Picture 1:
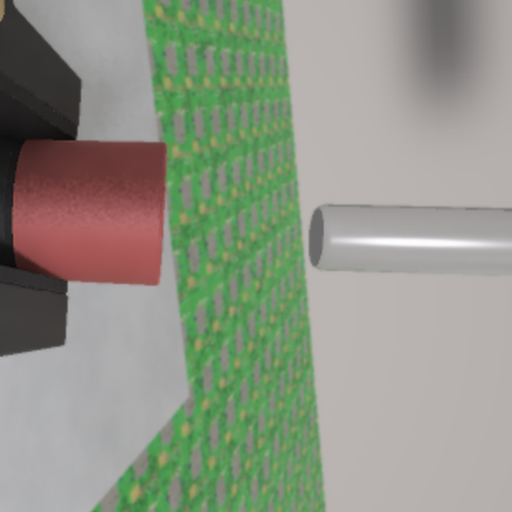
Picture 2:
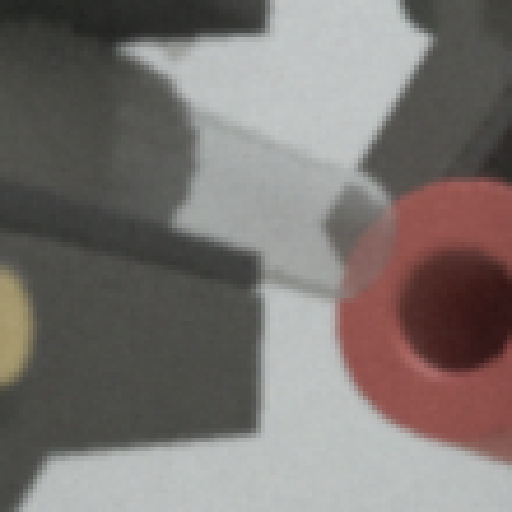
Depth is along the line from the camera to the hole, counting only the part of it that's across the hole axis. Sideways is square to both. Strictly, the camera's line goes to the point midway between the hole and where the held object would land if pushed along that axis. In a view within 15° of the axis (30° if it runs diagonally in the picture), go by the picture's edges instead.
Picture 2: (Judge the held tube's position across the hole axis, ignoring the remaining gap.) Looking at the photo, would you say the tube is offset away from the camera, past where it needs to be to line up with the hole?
Yes

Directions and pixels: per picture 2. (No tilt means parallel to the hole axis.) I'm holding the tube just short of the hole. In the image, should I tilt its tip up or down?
Down

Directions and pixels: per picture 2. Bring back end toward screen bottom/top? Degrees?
Toward screen top, 4°

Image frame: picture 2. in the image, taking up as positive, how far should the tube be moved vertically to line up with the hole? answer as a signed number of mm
-1 mm

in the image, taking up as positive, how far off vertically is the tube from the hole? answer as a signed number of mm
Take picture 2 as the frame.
+1 mm

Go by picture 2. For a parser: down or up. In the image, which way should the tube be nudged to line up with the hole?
down
